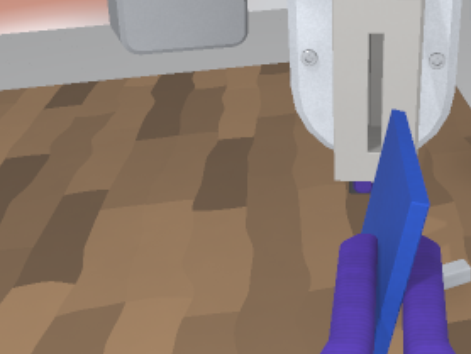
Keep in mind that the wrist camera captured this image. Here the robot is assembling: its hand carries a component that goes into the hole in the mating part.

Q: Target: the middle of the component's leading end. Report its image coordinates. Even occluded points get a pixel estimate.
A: (380, 180)

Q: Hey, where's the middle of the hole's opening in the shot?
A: (375, 96)

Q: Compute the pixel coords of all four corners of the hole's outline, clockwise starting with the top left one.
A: (369, 34), (383, 34), (380, 152), (367, 152)

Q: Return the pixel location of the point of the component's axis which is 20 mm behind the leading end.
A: (388, 243)

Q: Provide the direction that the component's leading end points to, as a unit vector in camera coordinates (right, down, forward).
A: [-0.05, -0.38, 0.92]

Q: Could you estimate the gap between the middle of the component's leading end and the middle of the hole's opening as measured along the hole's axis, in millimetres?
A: 28

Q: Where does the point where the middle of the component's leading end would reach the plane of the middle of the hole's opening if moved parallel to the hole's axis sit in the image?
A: (383, 110)

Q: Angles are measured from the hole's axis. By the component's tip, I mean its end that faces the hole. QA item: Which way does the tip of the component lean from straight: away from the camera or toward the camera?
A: The tip leans 5° away from the camera.

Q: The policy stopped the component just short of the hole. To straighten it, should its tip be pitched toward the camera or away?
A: Its tip should be pitched toward the camera.

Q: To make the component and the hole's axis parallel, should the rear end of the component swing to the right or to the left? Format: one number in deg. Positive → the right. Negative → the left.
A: -4

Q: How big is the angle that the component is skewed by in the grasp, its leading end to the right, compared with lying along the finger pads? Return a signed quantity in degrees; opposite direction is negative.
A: -4

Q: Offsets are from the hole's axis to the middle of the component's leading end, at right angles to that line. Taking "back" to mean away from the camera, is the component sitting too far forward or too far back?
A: too far back

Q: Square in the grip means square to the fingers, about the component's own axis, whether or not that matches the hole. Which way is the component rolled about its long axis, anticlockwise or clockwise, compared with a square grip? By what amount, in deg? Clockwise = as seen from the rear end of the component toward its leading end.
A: 13 deg clockwise

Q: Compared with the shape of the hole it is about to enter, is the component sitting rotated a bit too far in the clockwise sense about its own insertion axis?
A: Yes
